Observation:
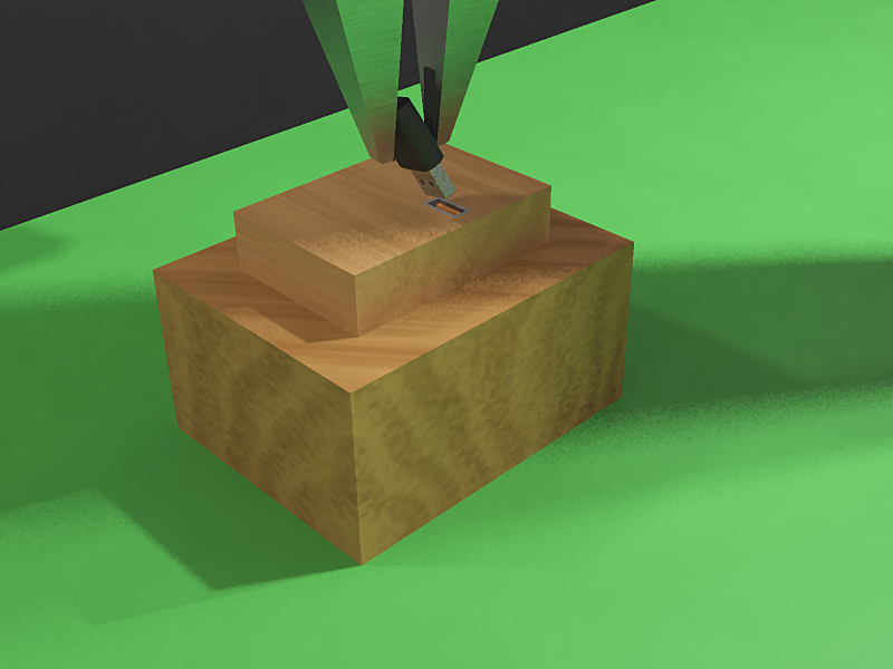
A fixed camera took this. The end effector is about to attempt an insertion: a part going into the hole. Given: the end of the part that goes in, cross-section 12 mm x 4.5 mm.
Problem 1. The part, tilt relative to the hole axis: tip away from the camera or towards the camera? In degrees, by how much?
3 deg away
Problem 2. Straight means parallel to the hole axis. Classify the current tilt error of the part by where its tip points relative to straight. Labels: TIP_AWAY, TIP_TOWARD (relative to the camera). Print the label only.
TIP_AWAY
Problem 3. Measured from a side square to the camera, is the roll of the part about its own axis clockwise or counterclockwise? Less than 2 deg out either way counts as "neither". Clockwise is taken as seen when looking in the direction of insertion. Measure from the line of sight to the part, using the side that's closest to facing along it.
Counterclockwise
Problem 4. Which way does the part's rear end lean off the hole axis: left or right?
Left
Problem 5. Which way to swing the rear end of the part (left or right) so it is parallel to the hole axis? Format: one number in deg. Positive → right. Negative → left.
27
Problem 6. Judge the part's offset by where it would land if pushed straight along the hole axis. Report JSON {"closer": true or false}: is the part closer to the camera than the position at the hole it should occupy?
{"closer": true}
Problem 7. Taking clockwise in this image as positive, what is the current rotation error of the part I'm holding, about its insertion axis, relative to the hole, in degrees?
+6°
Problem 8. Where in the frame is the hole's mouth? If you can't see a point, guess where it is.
(446, 207)
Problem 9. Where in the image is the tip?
(440, 193)
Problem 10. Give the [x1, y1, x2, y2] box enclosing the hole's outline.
[426, 198, 466, 216]
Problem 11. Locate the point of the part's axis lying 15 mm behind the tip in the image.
(417, 154)
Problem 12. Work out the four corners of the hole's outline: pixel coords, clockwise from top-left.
(426, 203), (438, 198), (466, 210), (454, 216)
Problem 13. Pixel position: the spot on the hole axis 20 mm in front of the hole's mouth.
(445, 147)
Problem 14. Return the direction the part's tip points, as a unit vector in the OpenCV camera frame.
[0.47, 0.72, 0.51]
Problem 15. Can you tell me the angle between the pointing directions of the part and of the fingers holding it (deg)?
28
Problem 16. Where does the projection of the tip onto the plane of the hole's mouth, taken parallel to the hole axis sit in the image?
(441, 209)
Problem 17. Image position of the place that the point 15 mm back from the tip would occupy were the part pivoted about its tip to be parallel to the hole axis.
(440, 147)
